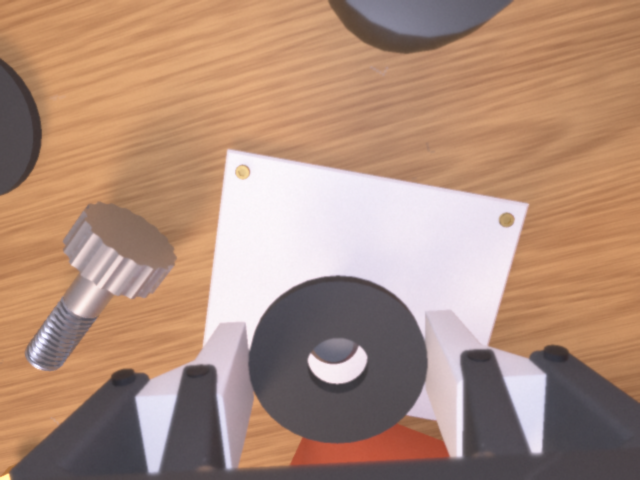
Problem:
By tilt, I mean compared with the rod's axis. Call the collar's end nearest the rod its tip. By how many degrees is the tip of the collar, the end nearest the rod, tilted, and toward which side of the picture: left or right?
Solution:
2.6° to the left
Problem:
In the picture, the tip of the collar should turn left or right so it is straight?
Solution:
right
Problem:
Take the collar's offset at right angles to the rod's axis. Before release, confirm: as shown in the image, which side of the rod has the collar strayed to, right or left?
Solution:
Right
